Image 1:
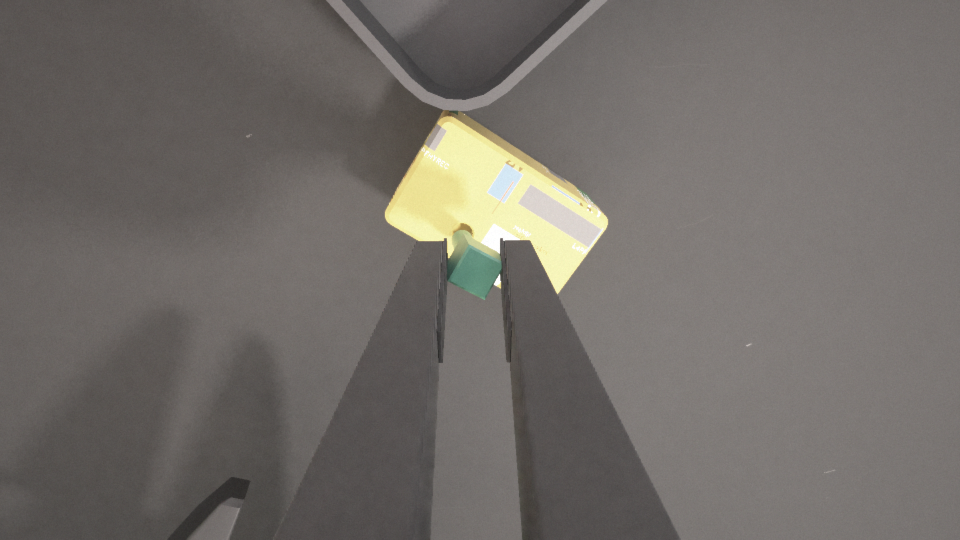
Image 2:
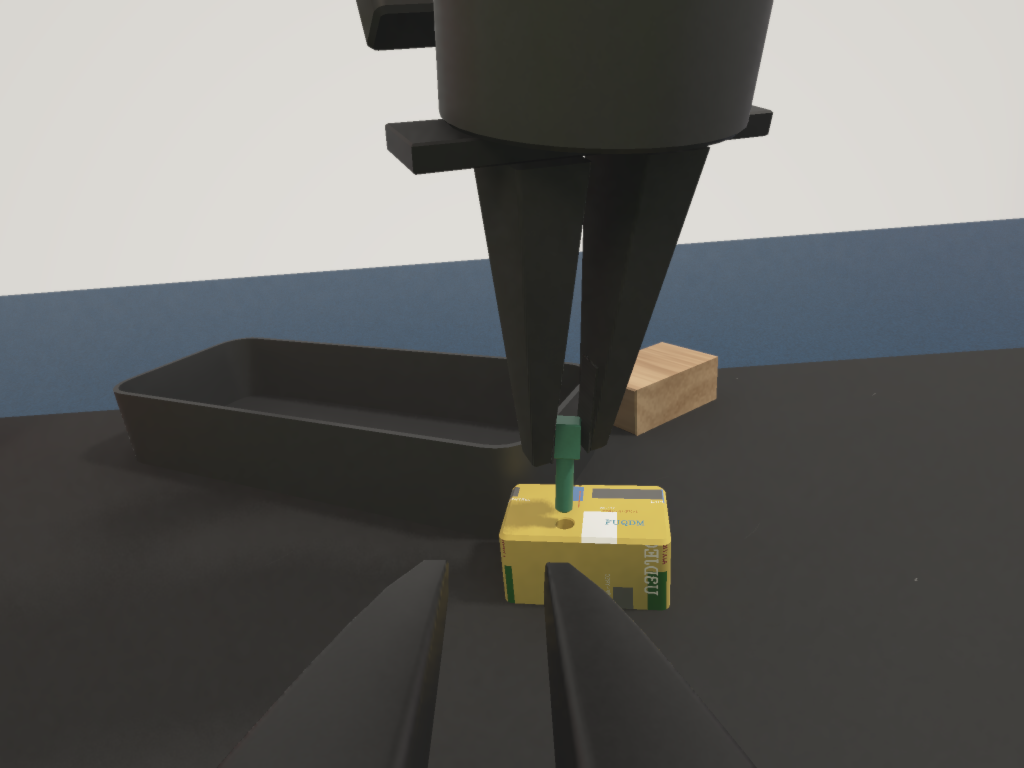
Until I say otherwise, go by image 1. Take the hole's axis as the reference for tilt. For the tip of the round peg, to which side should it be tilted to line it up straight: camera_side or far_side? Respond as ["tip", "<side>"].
["tip", "camera_side"]

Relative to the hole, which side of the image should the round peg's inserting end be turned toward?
Right
